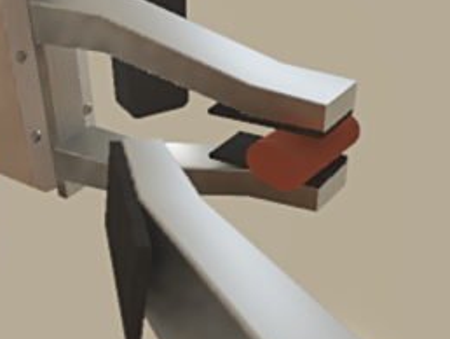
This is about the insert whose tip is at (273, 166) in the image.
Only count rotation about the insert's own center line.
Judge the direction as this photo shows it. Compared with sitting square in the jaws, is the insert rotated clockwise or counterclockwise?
clockwise
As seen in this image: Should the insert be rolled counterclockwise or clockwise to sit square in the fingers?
counterclockwise
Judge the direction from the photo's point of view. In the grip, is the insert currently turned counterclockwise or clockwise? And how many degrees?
clockwise, 18°
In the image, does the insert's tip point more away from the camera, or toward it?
toward
